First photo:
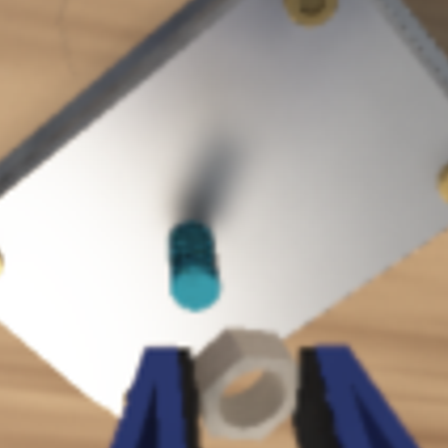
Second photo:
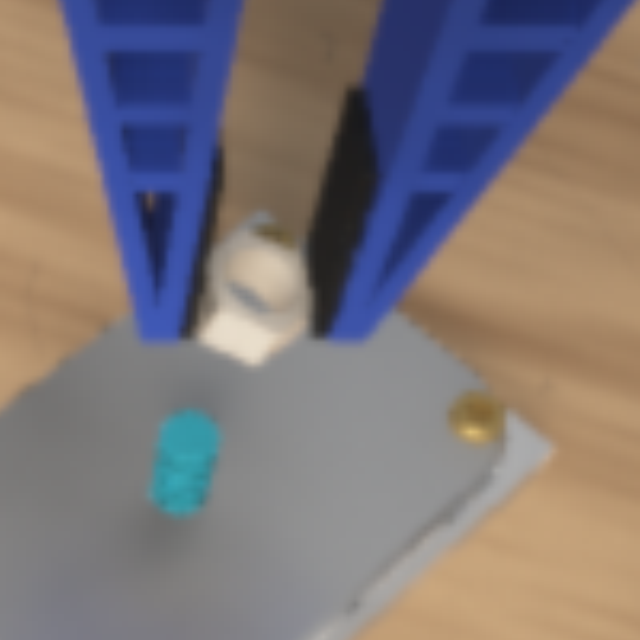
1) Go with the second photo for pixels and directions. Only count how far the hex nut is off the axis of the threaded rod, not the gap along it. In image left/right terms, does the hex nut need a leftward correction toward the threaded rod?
Yes
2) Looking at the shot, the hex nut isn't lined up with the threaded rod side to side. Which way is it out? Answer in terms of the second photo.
Right
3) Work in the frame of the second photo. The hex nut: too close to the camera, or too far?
Too far
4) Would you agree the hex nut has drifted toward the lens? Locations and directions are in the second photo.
No
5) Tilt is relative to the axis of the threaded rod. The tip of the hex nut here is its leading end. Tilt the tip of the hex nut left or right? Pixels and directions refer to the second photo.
Right
